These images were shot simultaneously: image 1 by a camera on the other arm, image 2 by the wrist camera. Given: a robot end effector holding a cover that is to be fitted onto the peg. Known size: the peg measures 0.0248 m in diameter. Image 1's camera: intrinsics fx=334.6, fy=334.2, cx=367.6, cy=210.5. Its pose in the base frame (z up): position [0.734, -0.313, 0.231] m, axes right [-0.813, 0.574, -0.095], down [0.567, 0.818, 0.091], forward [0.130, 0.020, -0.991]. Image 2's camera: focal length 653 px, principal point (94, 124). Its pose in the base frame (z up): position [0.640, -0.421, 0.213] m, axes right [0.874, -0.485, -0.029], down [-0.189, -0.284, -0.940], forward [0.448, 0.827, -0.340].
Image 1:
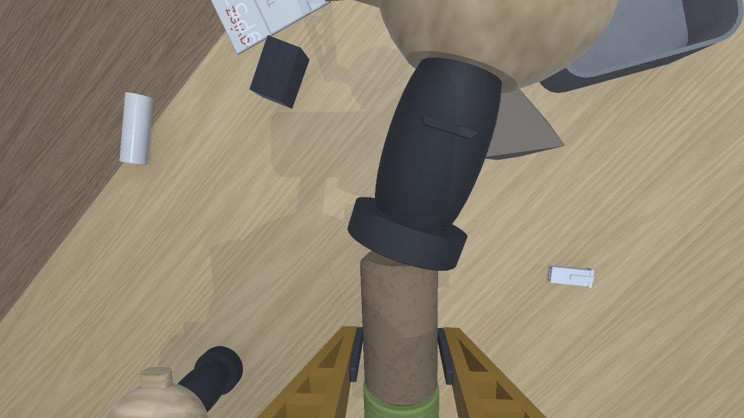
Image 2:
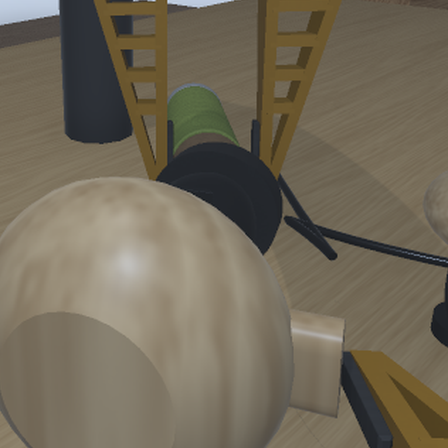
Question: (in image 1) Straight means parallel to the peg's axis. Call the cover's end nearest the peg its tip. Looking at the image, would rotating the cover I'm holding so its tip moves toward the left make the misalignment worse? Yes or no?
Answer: Yes
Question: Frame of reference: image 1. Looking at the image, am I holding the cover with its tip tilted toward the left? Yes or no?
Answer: Yes
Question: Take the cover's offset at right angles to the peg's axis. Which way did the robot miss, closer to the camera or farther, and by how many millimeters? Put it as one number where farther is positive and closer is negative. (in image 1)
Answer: -7 mm
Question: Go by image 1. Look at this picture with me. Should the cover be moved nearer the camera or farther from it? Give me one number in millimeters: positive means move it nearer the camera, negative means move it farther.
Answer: -7 mm
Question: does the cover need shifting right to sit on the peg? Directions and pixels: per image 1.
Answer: no
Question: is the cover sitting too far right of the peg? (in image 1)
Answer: yes
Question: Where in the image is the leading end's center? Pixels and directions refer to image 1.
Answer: (401, 244)
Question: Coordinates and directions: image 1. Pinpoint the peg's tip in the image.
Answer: (398, 255)
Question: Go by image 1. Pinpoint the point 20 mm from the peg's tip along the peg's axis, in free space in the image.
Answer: (397, 193)
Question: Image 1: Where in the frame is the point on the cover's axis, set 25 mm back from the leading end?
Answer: (429, 163)
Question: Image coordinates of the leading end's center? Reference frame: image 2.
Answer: (219, 200)
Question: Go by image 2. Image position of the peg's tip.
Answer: (220, 216)
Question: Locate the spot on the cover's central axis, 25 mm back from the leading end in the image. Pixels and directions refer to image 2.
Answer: (194, 237)
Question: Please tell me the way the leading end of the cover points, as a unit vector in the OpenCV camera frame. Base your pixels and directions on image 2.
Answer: [0.41, -0.24, 0.88]
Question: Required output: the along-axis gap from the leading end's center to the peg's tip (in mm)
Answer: 6 mm
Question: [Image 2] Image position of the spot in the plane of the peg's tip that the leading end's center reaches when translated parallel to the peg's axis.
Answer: (217, 193)
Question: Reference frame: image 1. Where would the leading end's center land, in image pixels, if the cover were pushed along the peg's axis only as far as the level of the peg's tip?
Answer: (401, 262)
